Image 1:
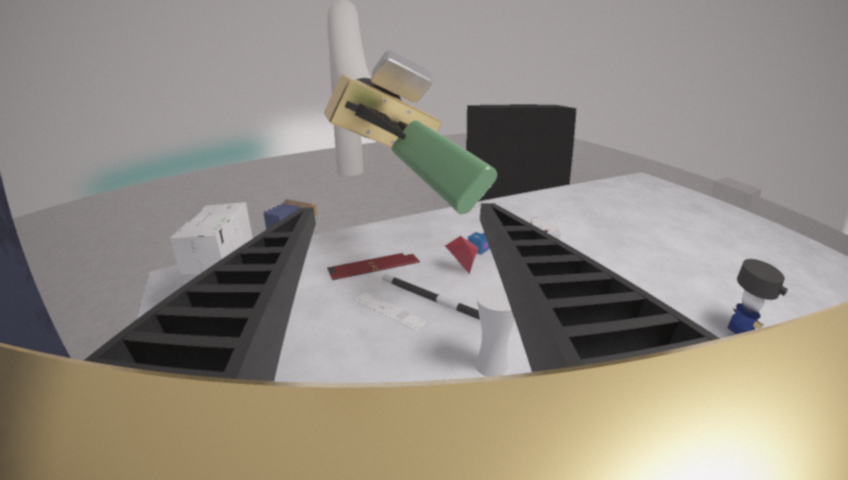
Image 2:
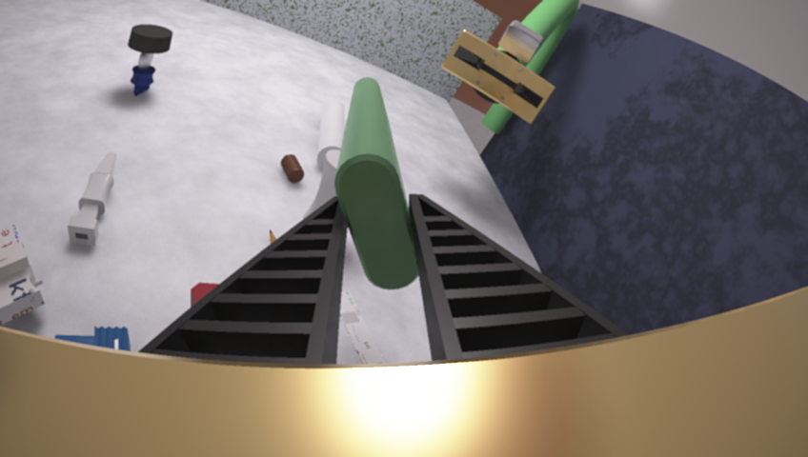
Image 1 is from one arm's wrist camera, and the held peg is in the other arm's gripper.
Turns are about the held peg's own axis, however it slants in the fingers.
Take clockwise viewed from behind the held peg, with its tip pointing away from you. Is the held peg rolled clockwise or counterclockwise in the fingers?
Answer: counterclockwise
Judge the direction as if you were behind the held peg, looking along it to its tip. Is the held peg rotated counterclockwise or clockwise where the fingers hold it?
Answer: counterclockwise
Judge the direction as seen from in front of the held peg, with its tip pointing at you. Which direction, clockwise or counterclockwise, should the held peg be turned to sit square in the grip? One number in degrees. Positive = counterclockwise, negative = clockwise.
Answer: 13
